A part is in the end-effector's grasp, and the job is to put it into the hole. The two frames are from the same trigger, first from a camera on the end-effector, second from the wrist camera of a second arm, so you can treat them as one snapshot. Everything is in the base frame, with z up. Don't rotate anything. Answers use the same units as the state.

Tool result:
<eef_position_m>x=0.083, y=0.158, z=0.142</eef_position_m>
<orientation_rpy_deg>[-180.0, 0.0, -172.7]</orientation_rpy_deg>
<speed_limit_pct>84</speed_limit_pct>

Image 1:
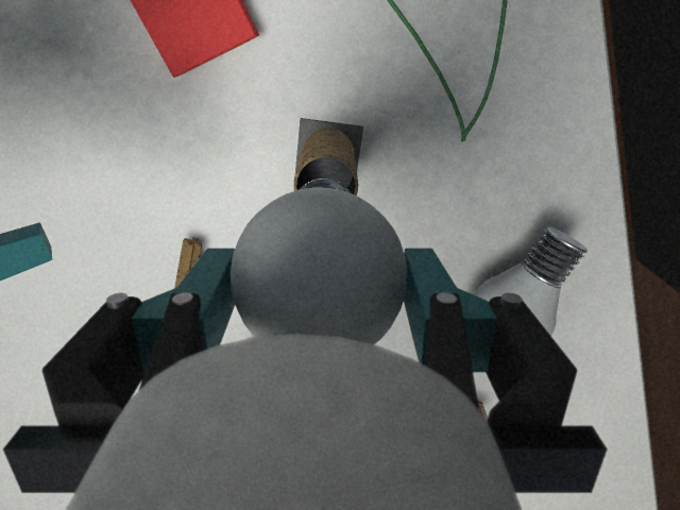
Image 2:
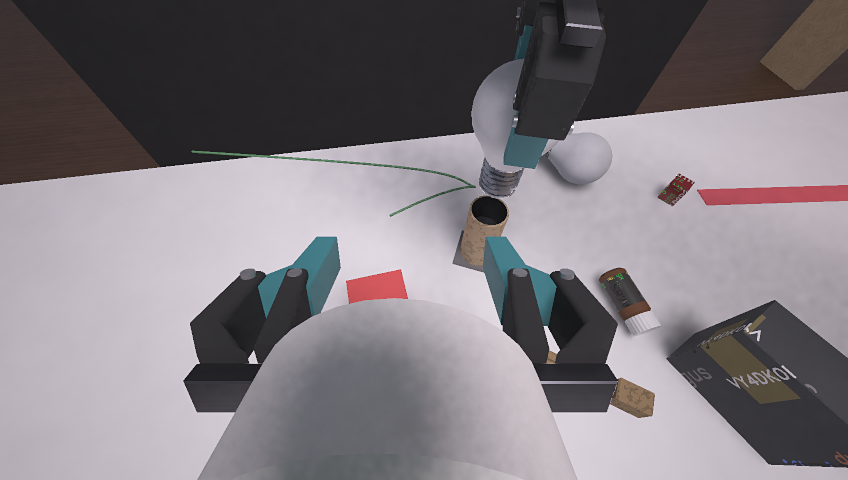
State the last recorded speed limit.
84%
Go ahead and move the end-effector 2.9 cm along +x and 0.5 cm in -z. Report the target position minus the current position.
x=0.029, y=0.000, z=-0.005
